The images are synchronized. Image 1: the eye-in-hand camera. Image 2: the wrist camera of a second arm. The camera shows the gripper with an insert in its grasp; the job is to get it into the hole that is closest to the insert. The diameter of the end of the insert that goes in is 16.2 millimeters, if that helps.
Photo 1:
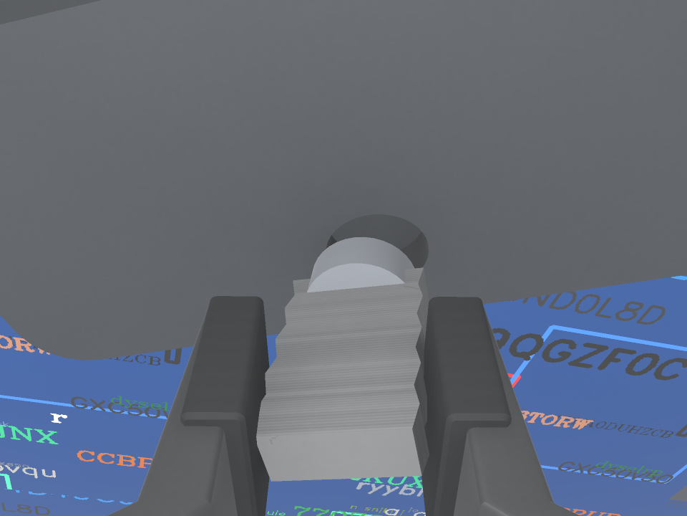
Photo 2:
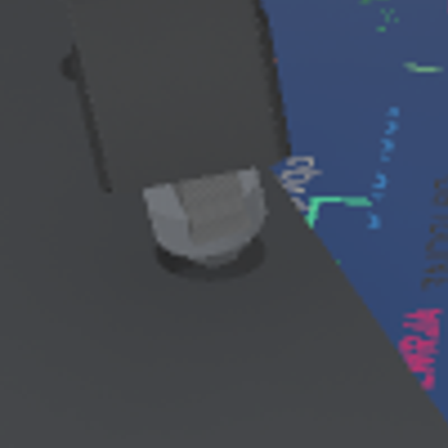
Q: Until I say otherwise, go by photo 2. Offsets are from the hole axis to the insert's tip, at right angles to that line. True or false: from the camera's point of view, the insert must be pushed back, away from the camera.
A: True
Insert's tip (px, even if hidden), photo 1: (367,261)
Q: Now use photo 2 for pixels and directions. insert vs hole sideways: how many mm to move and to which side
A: 1.1 mm, left
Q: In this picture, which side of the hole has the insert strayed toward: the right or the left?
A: It has strayed toward the right.
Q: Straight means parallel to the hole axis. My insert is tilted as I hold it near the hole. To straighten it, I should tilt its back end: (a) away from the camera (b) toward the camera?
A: a
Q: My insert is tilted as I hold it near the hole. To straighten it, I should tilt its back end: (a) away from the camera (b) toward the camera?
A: a
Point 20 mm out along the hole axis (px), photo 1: (381,354)
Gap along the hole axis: 0.9 mm
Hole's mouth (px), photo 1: (377,252)
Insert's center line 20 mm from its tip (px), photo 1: (355,343)
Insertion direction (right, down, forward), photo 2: [-0.01, 0.87, 0.50]
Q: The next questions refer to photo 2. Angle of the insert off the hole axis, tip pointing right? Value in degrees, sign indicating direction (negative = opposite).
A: 11.0
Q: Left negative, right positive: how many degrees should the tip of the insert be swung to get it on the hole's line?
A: -11.0°
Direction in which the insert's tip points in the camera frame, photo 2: [0.17, 0.79, 0.59]
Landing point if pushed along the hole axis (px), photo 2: (217,256)
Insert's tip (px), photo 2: (217,250)
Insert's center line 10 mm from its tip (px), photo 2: (203,196)
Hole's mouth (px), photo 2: (210,251)
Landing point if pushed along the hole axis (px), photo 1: (367,257)
